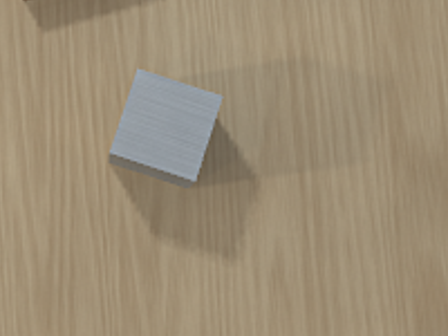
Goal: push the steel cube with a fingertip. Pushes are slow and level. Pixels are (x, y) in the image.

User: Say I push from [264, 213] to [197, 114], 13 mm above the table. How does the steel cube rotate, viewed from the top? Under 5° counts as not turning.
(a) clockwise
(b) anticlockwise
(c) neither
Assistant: b
